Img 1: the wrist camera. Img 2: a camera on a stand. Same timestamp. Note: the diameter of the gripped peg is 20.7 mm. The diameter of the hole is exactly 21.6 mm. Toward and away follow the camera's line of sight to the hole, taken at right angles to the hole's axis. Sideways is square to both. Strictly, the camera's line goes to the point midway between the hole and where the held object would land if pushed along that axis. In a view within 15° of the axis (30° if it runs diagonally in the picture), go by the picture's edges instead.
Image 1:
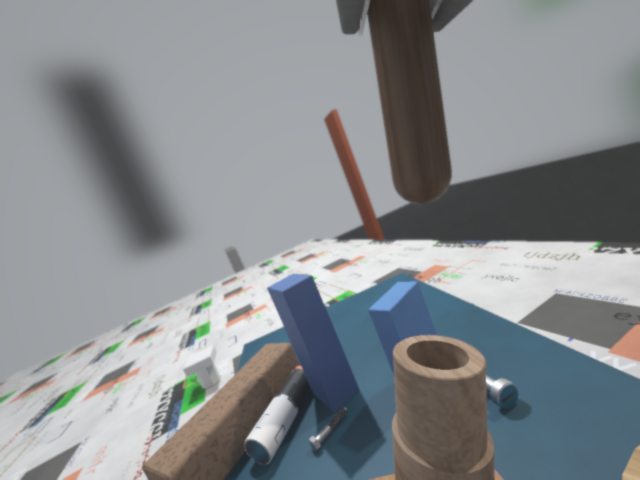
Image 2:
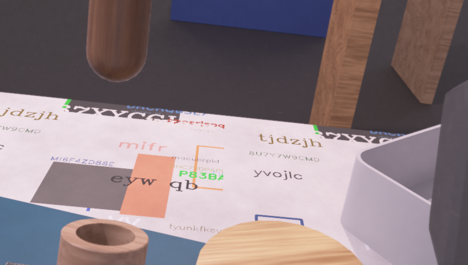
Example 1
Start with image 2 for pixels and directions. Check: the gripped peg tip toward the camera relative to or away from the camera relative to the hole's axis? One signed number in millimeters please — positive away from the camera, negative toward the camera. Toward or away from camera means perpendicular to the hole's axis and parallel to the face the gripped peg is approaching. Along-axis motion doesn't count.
+2

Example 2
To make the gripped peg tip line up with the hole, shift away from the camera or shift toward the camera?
toward

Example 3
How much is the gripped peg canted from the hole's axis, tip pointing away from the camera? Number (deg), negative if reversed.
+4

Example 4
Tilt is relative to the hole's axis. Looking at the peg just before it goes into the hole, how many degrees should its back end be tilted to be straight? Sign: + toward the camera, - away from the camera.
-4°

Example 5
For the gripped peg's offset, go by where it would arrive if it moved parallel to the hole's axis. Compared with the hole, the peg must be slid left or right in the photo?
Right

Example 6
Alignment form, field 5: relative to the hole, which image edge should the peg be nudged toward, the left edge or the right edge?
Right edge

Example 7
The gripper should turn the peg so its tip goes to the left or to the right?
So the tip goes to the left.

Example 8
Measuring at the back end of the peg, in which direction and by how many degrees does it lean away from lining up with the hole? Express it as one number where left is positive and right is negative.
+3°

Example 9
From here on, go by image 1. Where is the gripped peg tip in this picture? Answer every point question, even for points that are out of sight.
x=425, y=203

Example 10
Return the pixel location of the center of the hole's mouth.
x=436, y=353

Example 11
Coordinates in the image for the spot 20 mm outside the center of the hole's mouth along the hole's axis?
x=434, y=301

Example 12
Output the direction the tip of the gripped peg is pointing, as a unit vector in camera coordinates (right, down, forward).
[0.17, 0.98, 0.09]

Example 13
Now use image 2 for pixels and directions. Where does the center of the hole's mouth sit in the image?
x=105, y=234

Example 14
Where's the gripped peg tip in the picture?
x=114, y=80

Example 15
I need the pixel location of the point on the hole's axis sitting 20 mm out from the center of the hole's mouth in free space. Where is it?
x=113, y=181

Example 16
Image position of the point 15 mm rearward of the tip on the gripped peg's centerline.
x=117, y=38

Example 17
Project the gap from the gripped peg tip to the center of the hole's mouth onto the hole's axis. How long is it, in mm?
56 mm

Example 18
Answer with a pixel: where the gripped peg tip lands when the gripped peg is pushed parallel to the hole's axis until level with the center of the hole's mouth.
x=93, y=230

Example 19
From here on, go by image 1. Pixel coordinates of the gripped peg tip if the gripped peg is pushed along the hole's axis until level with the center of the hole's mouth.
x=430, y=347
